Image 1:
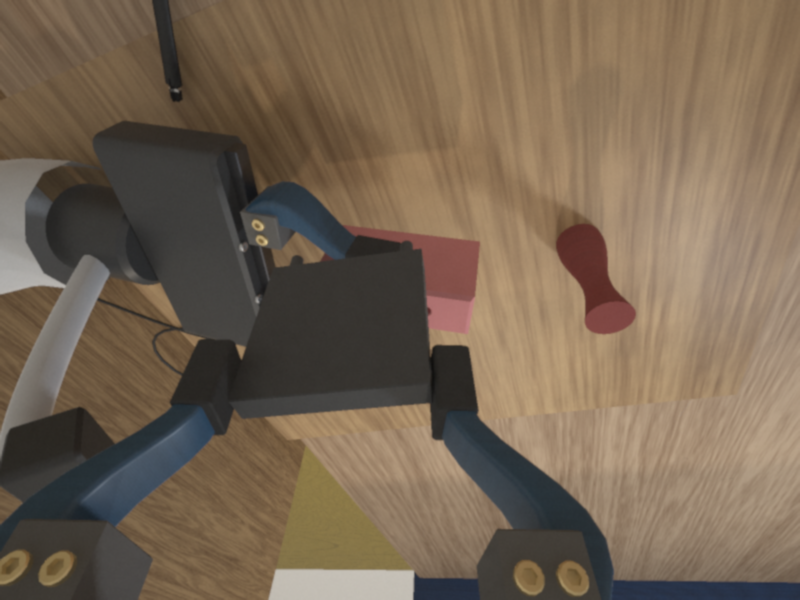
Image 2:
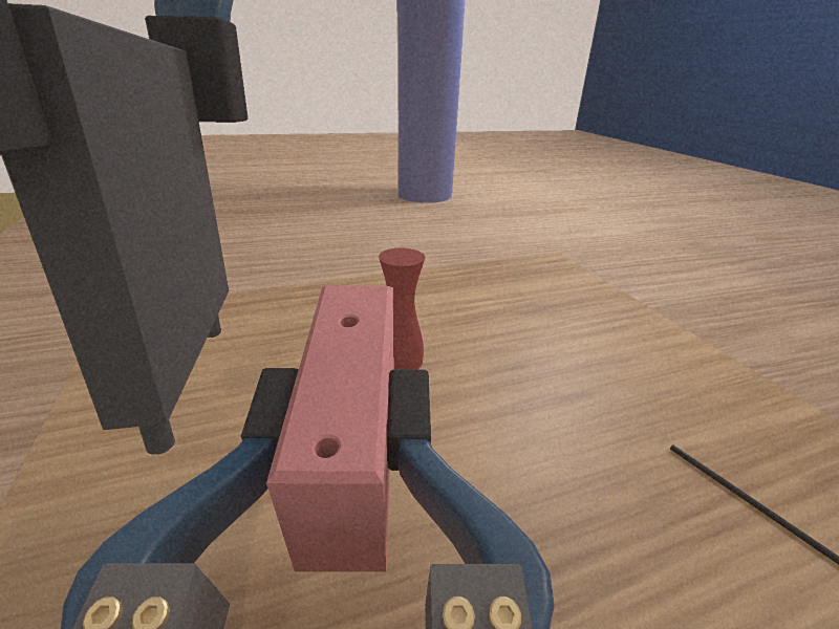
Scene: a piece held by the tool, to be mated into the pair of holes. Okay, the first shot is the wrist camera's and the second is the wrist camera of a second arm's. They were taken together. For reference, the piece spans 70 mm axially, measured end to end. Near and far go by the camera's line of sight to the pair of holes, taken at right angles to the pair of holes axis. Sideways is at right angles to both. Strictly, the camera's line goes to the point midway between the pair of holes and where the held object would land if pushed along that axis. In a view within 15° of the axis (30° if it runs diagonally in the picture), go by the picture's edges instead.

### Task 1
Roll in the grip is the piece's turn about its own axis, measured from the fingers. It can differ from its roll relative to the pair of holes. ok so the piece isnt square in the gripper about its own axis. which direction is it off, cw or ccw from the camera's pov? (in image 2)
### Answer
ccw
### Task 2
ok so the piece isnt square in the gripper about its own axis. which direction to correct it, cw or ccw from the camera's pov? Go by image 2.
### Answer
cw
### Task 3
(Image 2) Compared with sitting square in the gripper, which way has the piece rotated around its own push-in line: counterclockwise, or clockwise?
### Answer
It has rotated counterclockwise, by 11 degrees.
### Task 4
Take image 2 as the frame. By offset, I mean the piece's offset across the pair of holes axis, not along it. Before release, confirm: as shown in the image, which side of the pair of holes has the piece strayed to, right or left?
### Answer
Left
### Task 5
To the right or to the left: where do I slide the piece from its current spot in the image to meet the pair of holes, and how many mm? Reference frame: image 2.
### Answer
To the right, 33.9 mm
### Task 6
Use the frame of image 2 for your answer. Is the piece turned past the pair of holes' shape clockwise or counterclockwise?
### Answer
counterclockwise
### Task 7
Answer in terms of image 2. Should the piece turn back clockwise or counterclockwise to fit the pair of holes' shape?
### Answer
clockwise
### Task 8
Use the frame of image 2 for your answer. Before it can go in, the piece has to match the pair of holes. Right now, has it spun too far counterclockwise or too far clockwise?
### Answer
counterclockwise
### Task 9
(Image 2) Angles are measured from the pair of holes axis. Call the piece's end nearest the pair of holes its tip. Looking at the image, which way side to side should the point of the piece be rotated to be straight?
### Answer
Right
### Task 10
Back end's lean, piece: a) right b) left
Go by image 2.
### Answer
a
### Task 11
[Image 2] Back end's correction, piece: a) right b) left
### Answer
b
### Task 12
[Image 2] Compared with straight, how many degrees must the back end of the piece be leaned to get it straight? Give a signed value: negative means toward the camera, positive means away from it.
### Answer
-10°
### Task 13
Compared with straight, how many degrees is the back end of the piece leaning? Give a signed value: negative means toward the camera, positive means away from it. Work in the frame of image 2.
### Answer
+10°
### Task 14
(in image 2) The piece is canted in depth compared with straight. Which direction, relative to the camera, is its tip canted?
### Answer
Toward the camera
